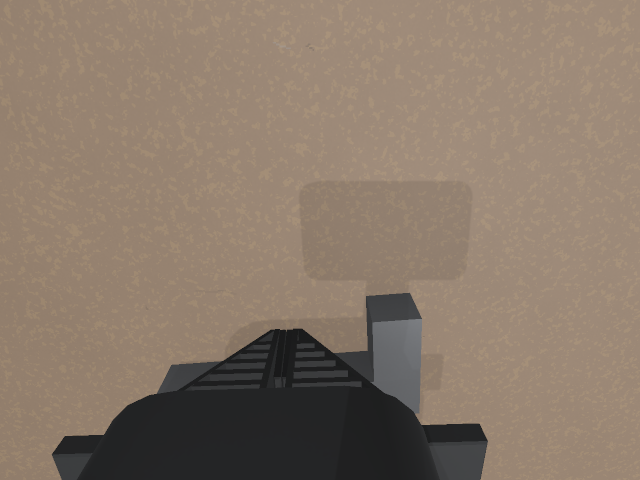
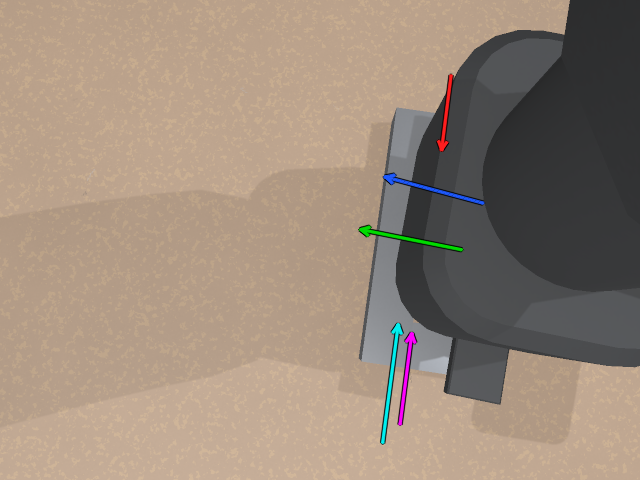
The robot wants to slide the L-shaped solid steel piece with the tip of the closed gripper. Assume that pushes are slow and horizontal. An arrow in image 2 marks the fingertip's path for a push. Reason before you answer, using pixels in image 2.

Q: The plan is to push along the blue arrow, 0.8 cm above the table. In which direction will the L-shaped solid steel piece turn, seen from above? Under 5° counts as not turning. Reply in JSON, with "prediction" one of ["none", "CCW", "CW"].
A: Center of mass: [407, 260]
Path: [482, 203] to [385, 176]
Looking along the push, its line passes 3.0 cm right of the center of mass.
Pushing on the right turns it counterclockwise.
Answer: {"prediction": "CCW"}
